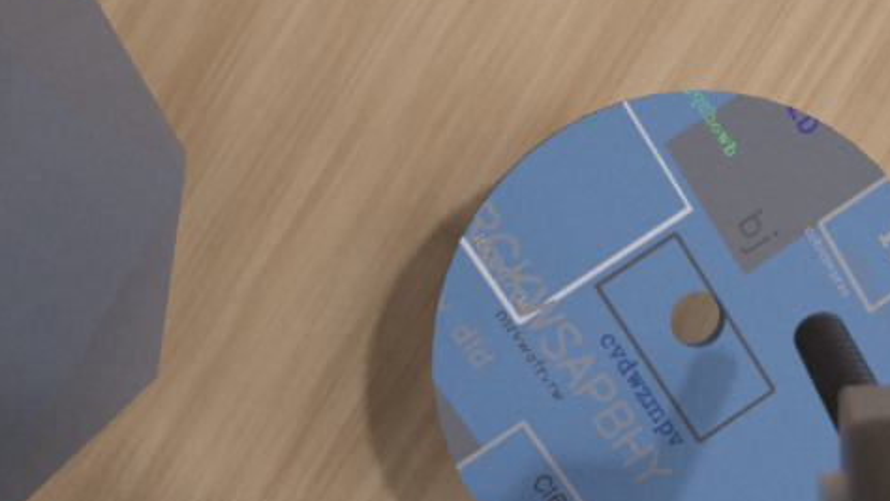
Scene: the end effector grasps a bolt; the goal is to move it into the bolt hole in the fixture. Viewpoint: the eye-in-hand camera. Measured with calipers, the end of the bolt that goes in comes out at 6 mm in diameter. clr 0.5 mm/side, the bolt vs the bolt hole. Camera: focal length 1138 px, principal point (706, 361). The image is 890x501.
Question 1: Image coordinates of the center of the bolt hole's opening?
(697, 319)
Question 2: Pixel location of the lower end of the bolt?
(818, 333)
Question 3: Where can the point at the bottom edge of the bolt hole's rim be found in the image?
(697, 347)
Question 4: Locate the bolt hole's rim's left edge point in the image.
(669, 321)
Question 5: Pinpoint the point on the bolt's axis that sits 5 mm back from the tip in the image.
(832, 359)
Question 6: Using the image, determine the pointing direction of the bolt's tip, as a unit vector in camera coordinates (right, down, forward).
[-0.20, -0.56, 0.80]
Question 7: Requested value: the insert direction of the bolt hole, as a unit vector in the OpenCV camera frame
[-0.24, -0.20, 0.95]
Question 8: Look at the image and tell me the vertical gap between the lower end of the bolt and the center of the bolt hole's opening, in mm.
19 mm
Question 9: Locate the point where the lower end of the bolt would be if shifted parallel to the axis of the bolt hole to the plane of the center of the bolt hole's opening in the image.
(768, 306)
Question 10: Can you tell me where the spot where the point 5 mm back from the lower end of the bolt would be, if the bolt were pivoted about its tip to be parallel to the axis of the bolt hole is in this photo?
(834, 341)
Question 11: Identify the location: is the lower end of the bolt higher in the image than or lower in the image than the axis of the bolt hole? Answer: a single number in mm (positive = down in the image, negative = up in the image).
-1
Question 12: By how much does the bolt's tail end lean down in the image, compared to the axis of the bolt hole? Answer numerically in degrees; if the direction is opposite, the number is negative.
22.2
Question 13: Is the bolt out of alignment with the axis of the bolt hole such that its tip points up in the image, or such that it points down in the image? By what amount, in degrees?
up, 22.2°
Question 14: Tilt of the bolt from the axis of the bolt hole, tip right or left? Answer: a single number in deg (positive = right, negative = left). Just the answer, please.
0.8
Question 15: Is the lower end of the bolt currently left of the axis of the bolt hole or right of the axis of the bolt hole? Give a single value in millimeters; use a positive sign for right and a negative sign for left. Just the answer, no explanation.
9
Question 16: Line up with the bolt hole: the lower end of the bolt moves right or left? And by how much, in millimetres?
left, 9 mm
